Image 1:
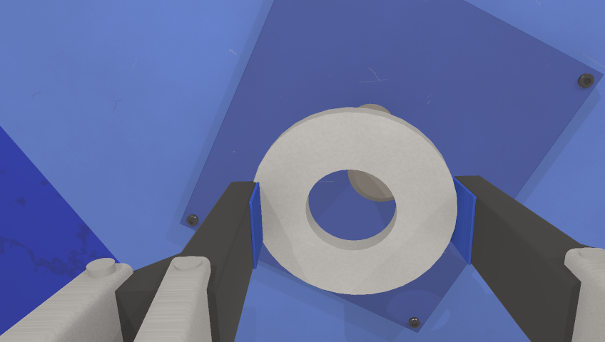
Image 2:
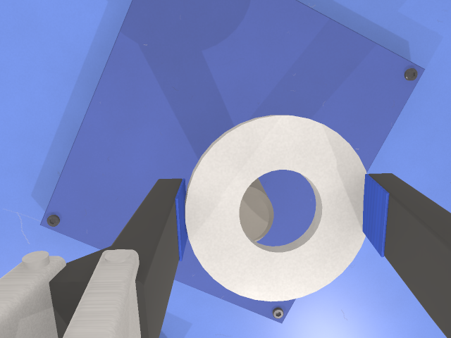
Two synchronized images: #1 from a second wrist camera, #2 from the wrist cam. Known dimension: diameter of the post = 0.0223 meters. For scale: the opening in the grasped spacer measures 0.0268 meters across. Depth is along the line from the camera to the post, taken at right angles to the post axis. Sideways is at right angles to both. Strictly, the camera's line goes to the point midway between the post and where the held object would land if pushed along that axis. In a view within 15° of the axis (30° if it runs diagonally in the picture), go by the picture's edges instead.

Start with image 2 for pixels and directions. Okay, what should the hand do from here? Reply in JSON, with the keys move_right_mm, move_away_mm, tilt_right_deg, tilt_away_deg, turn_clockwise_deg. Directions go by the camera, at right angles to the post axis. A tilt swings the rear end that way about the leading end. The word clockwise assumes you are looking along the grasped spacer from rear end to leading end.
{"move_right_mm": -11.8, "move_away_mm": 2.7, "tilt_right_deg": -6, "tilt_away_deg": 2, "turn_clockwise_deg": 0}
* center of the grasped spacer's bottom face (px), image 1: (351, 202)
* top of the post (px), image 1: (382, 172)
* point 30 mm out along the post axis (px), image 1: (393, 210)
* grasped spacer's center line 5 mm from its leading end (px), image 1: (350, 210)
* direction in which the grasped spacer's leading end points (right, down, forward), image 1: [0.16, -0.38, 0.91]
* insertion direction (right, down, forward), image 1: [0.08, -0.32, 0.94]
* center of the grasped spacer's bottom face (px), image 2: (276, 207)
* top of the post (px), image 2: (243, 217)
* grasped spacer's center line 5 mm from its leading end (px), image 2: (280, 211)
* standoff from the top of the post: 9.6 mm
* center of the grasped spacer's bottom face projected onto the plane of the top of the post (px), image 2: (271, 198)
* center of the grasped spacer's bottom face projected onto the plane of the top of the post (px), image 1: (350, 191)
